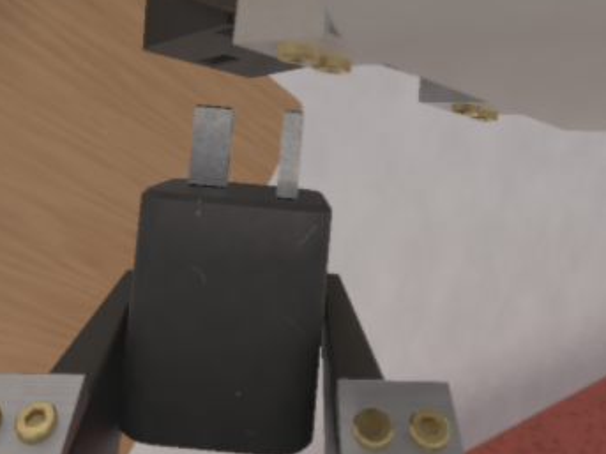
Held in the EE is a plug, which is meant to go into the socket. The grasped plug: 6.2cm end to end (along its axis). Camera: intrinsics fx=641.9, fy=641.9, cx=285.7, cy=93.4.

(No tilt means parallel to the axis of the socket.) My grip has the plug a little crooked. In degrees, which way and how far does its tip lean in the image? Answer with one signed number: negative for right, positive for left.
-3°
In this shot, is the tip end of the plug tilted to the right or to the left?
It's tilted to the right.
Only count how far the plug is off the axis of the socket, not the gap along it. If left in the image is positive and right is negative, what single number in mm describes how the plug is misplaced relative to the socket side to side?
-2 mm
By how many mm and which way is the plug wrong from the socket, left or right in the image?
2 mm right
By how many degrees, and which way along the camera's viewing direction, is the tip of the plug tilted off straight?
8° toward the camera
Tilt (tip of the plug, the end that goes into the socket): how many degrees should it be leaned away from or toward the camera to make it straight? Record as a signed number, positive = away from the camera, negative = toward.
8°
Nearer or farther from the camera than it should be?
farther
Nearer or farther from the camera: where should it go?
nearer
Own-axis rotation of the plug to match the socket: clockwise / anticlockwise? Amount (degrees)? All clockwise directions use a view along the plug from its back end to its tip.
anticlockwise, 42°
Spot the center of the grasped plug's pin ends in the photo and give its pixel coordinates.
(249, 109)
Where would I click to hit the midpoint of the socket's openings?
(242, 55)
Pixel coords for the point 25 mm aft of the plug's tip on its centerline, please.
(239, 226)
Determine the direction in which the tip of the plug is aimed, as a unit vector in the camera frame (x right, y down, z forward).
[0.09, -0.99, 0.07]
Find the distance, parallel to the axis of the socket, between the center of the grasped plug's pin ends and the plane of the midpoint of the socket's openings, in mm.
11 mm
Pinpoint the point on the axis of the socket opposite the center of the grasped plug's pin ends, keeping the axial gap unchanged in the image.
(240, 107)
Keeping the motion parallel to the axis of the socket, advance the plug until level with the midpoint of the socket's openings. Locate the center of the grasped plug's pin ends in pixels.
(251, 58)
